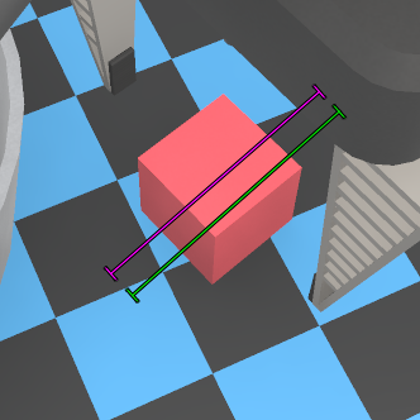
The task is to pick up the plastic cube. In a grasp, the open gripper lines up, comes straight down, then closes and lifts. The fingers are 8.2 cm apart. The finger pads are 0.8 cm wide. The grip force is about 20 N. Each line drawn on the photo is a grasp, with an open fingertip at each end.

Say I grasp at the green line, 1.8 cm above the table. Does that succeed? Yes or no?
Yes
